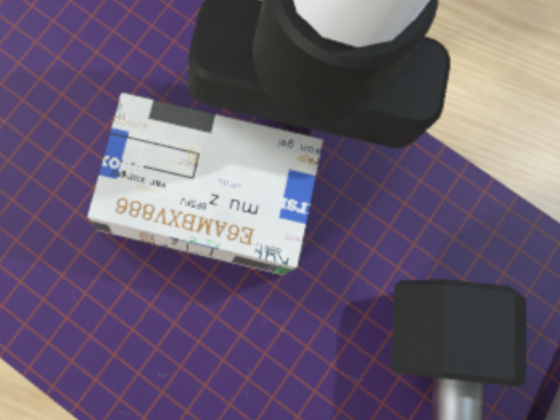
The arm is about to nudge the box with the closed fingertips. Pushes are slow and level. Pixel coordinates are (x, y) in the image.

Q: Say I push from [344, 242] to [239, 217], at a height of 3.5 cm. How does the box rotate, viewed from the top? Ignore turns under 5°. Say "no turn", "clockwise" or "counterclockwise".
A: clockwise
